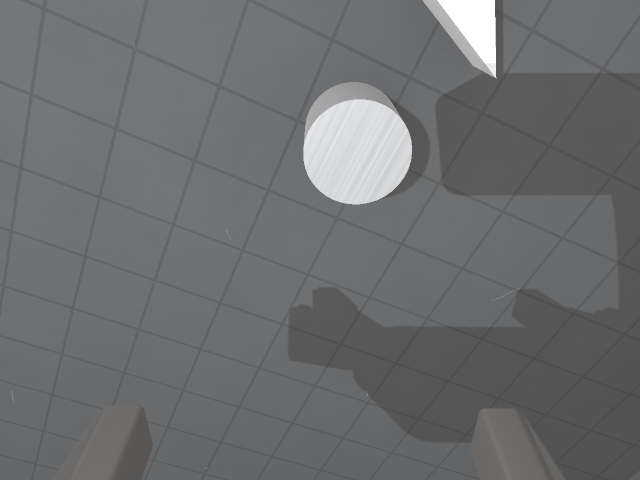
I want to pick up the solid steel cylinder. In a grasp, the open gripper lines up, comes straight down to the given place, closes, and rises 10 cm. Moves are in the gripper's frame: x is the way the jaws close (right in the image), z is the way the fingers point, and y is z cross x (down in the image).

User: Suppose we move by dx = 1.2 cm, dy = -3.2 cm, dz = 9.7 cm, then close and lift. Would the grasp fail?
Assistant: No.

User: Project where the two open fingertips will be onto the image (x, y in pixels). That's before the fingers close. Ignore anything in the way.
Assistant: (257, 131) and (443, 134)
